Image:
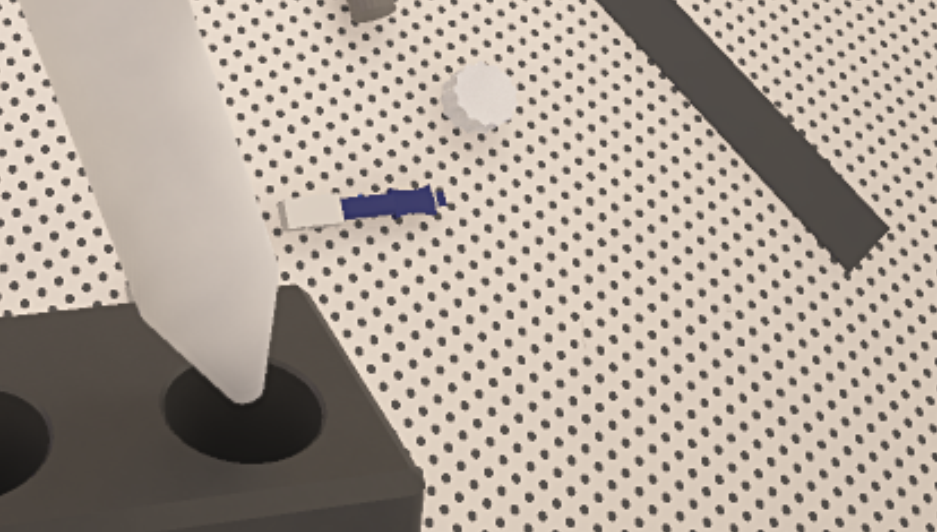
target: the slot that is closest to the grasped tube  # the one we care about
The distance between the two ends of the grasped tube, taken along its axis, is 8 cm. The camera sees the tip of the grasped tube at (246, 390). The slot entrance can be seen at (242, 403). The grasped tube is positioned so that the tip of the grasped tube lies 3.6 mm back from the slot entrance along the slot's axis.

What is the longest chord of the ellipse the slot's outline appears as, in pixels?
159 px

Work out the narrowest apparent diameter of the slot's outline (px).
104 px

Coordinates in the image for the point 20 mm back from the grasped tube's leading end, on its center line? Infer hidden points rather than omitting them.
(193, 246)

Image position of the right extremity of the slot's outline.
(322, 410)

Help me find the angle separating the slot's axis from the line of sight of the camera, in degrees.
51°

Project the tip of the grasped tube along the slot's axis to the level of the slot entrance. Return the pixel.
(245, 416)

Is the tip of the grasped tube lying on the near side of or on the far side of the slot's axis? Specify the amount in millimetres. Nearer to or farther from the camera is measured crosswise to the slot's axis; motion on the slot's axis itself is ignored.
near side, 2 mm

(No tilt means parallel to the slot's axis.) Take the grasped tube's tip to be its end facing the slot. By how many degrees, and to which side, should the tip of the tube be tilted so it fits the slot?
18° to the left

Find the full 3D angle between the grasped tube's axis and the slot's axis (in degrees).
18°
